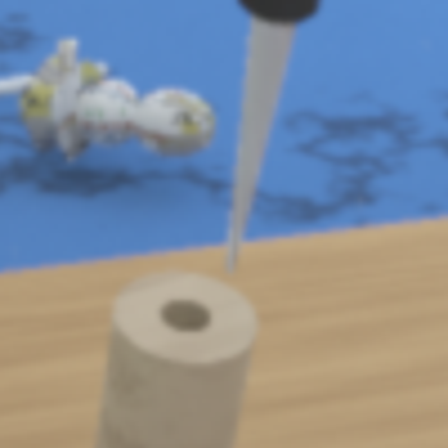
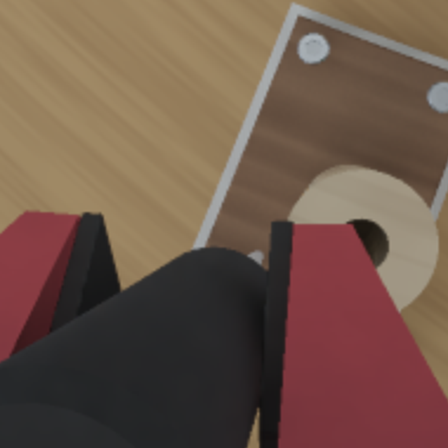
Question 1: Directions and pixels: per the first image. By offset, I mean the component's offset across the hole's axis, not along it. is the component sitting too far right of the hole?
yes

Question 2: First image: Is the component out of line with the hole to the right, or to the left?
right

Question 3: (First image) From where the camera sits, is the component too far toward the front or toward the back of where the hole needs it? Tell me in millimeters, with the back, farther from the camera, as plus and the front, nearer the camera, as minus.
+10.9 mm

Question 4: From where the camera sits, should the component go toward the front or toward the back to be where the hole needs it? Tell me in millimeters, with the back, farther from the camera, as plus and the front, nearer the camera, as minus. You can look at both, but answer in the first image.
-10.9 mm

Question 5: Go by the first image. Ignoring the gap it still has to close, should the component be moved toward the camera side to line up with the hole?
Yes
